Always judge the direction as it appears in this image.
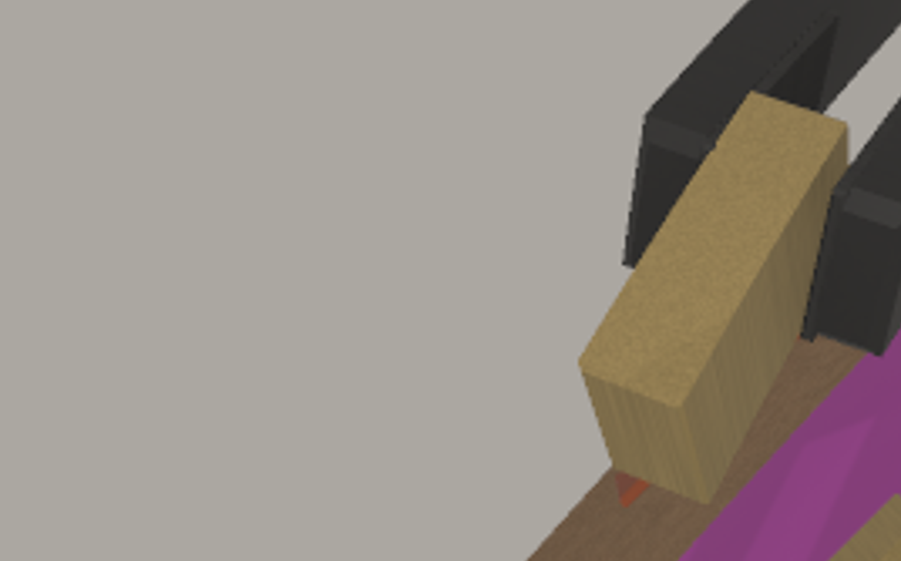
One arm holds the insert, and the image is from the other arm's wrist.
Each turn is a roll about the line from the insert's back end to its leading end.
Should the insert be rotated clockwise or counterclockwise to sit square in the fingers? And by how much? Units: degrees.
Clockwise, 6°

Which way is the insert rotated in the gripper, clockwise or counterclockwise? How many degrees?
Counterclockwise, 6°
